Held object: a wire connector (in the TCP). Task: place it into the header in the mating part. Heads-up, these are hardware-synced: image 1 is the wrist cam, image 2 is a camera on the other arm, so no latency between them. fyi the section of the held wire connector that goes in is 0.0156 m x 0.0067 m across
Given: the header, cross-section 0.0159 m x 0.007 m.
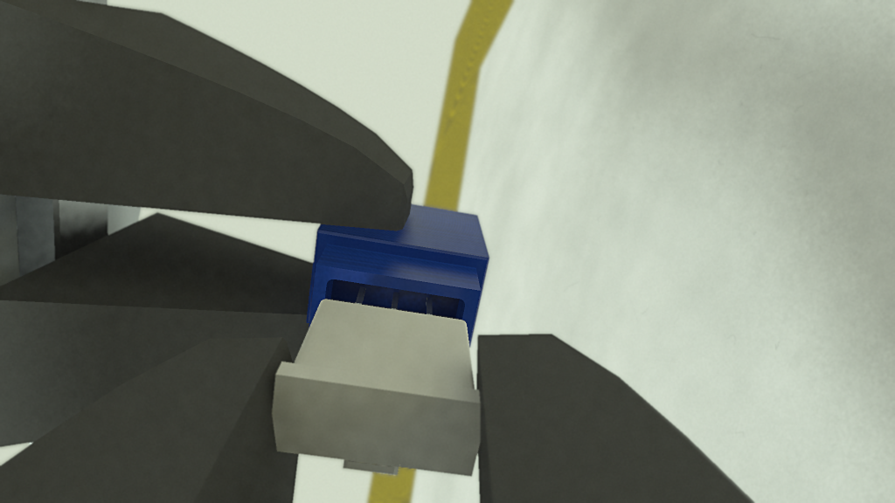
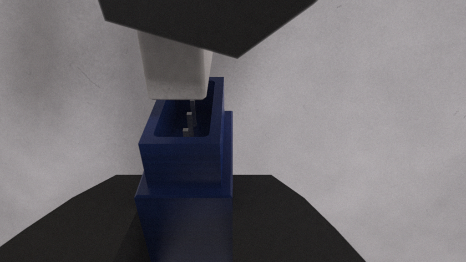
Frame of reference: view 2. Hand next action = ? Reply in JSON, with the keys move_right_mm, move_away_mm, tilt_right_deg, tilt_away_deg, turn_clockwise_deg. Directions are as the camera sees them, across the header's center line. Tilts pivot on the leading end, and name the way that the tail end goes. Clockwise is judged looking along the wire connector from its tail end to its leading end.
{"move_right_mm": 0.0, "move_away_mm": 0.0, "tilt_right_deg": 0, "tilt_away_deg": 0, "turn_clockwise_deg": 0}
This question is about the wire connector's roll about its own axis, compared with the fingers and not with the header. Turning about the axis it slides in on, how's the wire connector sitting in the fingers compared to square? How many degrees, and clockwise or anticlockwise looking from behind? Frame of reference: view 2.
11.4 degrees clockwise
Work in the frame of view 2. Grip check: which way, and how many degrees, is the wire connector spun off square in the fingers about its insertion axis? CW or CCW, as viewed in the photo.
CW 11.4°
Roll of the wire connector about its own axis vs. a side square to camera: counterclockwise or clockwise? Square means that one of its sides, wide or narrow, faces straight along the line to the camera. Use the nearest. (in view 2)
Clockwise
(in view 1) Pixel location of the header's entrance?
(392, 316)
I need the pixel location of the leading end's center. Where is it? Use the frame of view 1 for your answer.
(390, 336)
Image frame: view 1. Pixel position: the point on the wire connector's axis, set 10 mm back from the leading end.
(383, 387)
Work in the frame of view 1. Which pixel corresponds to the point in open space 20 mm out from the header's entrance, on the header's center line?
(378, 420)
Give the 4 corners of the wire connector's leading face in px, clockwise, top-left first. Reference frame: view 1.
(321, 297), (467, 319), (456, 373), (314, 353)
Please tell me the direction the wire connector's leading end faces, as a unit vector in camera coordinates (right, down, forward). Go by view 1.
[-0.03, -0.33, 0.95]
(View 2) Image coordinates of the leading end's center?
(185, 72)
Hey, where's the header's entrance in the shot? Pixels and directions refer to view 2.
(188, 104)
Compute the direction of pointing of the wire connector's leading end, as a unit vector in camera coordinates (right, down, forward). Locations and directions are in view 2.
[0.00, 0.82, 0.57]
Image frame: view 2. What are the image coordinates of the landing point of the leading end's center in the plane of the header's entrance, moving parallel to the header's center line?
(188, 104)
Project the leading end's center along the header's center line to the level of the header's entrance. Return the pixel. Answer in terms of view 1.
(393, 316)
